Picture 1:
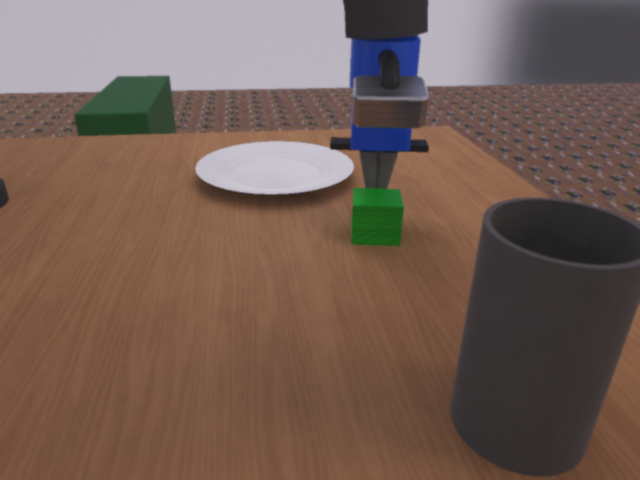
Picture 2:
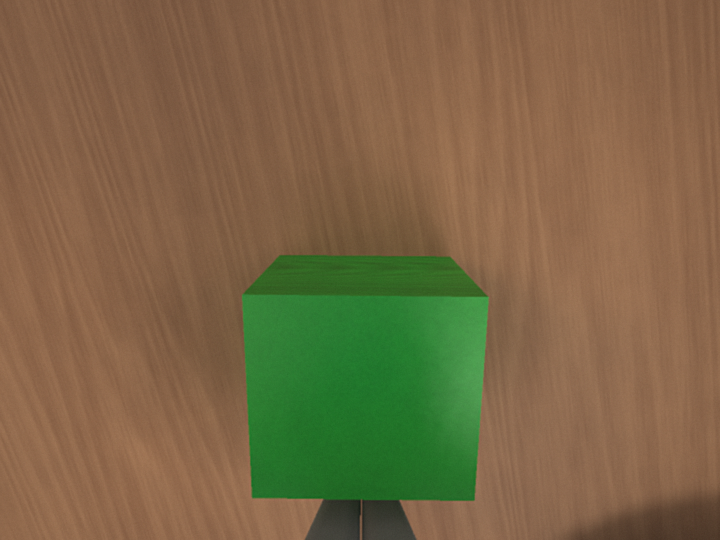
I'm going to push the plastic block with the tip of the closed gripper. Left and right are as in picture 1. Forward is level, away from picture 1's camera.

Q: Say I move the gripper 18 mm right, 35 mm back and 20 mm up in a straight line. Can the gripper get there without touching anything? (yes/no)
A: no
